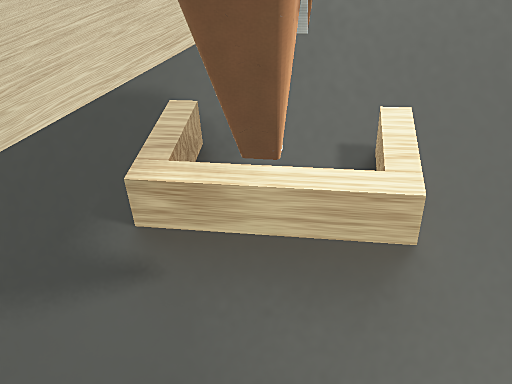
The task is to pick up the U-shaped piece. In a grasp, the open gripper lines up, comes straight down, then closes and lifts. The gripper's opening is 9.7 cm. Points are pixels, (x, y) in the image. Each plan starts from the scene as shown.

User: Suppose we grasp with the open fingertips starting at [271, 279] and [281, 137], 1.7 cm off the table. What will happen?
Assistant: It's held firmly, and lifts cleanly.

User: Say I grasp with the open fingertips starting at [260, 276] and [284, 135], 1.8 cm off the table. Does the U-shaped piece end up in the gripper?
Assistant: Yes

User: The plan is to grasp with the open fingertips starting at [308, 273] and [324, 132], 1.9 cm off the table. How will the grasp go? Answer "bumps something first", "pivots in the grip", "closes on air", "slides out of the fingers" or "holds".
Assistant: holds

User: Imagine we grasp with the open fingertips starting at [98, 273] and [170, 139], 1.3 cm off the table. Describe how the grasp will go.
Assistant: A finger hits the U-shaped piece on the way in.

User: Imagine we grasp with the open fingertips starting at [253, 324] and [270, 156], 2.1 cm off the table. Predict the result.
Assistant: It's held firmly, and lifts cleanly.

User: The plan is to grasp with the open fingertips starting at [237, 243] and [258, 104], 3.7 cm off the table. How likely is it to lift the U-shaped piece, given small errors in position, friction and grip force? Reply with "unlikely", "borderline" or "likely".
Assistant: unlikely

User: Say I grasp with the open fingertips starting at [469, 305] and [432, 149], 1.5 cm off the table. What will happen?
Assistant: The fingers miss it, and close on air.
